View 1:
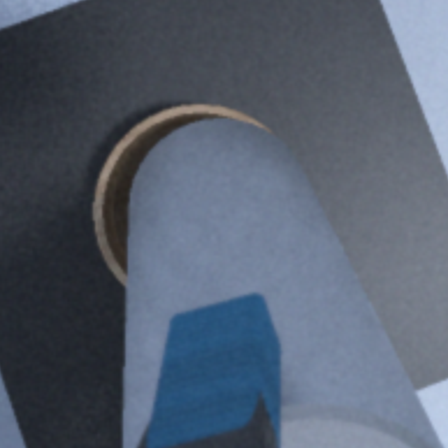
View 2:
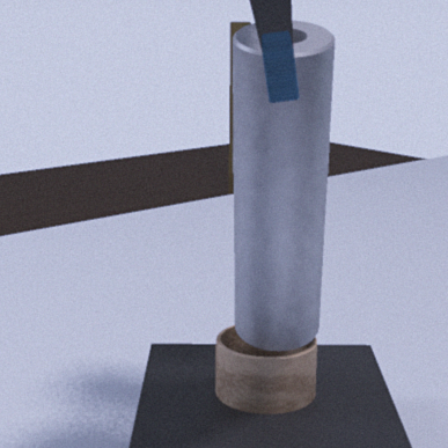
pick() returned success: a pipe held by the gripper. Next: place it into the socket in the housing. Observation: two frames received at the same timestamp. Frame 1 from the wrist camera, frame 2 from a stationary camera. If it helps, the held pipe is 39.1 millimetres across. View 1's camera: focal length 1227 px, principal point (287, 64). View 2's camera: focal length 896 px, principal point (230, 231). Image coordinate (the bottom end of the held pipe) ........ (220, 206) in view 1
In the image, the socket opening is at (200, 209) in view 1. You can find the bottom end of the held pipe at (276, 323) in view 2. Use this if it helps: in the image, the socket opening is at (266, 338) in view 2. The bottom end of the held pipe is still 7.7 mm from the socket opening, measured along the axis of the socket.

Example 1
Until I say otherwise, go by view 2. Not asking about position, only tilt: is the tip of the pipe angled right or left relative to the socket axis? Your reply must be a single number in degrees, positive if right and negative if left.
0
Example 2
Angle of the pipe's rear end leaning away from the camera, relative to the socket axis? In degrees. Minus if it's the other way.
-17
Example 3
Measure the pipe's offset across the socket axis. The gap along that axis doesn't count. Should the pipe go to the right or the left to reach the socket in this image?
The left
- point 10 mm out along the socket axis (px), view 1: (198, 210)
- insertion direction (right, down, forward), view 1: [-0.03, 0.11, 0.99]
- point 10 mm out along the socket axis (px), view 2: (267, 318)
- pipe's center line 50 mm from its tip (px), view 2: (279, 232)
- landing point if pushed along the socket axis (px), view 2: (276, 339)
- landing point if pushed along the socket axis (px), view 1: (220, 206)
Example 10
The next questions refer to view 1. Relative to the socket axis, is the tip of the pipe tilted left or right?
left
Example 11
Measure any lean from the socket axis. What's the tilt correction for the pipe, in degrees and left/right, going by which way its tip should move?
5° right
